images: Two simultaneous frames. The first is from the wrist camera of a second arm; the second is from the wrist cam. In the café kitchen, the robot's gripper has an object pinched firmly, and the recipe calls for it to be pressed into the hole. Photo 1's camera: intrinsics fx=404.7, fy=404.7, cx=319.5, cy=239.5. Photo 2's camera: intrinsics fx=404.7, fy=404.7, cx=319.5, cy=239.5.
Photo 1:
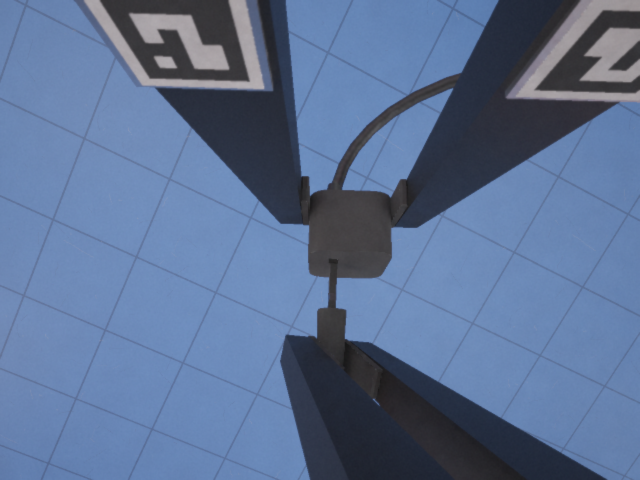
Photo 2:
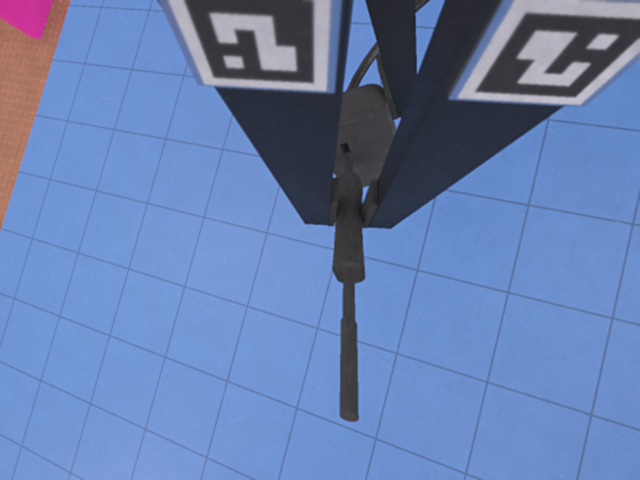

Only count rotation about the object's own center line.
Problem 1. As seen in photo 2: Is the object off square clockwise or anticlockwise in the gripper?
anticlockwise
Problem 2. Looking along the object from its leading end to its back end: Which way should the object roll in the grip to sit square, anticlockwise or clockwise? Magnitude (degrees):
anticlockwise, 19°
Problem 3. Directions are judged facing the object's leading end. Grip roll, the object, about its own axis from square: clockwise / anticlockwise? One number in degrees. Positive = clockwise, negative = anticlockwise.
19
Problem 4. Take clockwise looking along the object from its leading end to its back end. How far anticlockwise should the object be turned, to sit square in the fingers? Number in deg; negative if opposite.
19
